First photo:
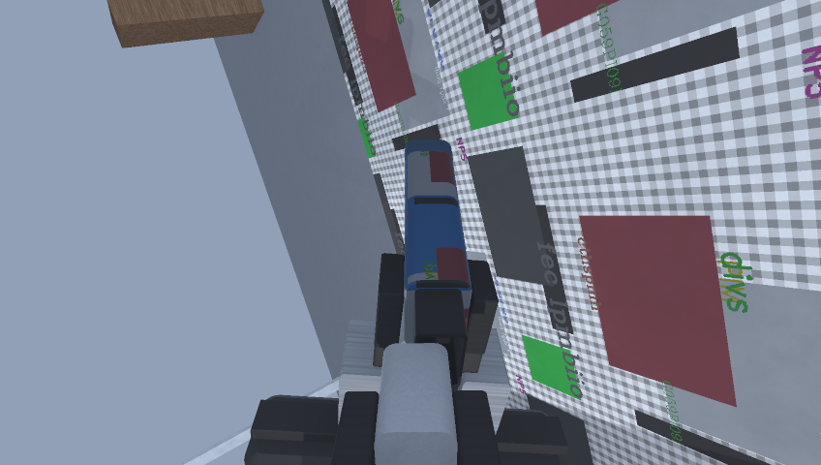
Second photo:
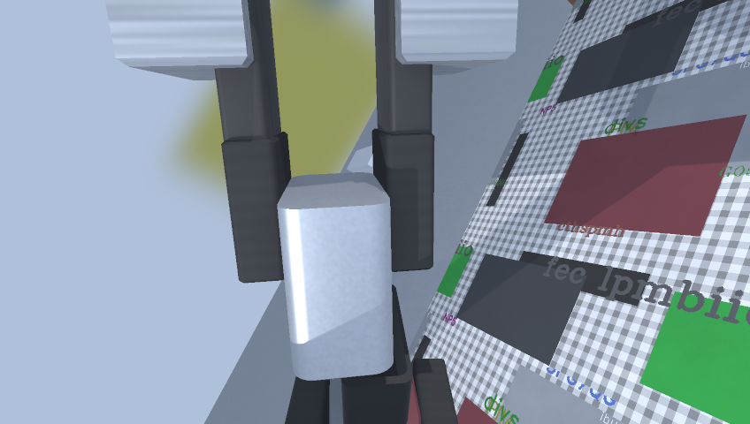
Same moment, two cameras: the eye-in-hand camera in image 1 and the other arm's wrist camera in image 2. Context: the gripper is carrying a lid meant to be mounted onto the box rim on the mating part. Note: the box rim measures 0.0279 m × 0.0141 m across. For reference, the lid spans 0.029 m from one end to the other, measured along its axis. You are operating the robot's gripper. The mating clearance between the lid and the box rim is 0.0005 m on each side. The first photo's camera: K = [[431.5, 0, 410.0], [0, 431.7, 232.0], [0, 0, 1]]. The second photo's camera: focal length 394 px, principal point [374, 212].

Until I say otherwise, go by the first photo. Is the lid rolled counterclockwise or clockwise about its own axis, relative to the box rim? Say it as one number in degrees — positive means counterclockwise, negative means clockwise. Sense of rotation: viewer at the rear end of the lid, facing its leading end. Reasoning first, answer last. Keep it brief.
Across its leading end, its midline runs from [385, 387] to [446, 387]
Matched to the box rim, that would run from [385, 387] to [446, 388]
So it's rolled about 1° counterclockwise
So: 1
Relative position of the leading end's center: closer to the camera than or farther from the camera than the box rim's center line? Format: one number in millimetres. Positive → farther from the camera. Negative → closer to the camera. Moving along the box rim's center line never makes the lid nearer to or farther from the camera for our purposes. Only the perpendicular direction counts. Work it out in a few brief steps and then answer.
The first photo: leading end at [416, 387], box rim at [439, 362]
The second photo: leading end at [341, 328], box rim at [371, 327]
Let g be the gap along the axis, d the offset away from the first photo's camera, and s the offset to the right in the first photo
s ≈ -6.8 mm
In the first photo it looks 6.4 mm out along the axis: 0.85 g + 0.53 d + 0.02 s = 6.4
In the second photo it looks -0.2 mm out along the axis: 0.66 g - 0.75 d + 0.11 s = -0.2
Solving: g = 5.3 mm, d = 3.9 mm
So: 3.9
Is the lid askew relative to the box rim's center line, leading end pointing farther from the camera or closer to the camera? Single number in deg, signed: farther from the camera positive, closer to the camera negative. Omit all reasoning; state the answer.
18
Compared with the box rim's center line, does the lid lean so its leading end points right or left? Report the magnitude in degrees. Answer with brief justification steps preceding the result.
Leading end at [416, 387]
20 mm back along its center line: [416, 448]
If it were straight, that would be at [417, 462]
The difference has a component of 0.0 px right
At about 4.1 px/mm, that's 0.0 / 4.1 = 0.0 mm
Its rear end leans asin(0.0 / 20) = 0° that way
So: 0°
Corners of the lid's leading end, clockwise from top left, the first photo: [382, 342], [447, 342], [446, 428], [387, 428]
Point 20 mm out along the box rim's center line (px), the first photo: [443, 433]
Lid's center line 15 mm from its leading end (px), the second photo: [337, 259]
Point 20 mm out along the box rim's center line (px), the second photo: [373, 257]
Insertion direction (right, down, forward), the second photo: [-0.02, 0.84, 0.54]
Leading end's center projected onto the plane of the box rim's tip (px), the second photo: [342, 345]
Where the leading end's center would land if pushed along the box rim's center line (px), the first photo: [415, 370]
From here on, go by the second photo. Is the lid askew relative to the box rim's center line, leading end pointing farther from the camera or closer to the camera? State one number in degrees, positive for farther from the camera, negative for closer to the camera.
-18
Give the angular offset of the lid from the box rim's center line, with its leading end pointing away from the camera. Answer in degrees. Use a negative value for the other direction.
-18
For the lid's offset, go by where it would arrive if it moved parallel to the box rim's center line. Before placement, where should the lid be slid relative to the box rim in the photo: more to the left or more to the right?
It should be slid more to the right.
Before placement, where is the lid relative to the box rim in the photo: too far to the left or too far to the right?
It's too far to the left.
